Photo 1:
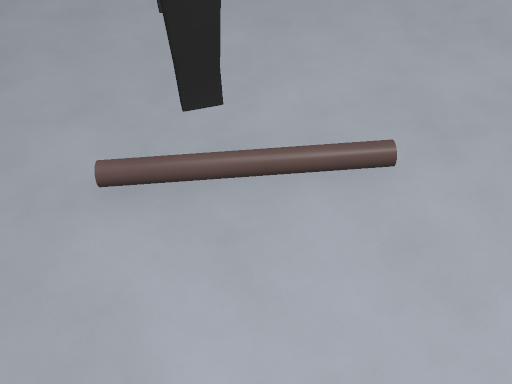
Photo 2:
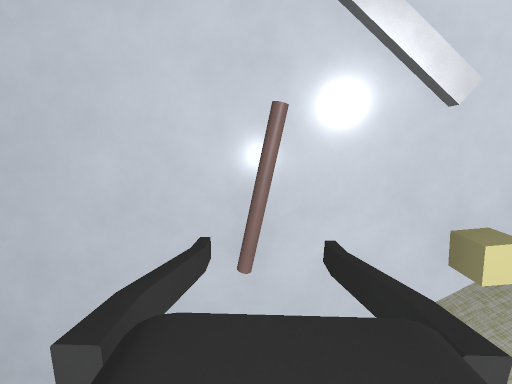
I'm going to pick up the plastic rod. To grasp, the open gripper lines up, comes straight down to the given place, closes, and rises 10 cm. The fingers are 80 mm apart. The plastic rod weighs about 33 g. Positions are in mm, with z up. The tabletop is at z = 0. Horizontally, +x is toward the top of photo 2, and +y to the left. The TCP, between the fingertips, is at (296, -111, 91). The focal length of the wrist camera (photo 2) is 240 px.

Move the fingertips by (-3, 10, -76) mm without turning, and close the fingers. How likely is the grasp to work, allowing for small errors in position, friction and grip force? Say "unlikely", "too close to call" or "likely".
unlikely

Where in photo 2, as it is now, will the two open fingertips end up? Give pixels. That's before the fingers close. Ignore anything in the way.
(215, 219) and (293, 221)
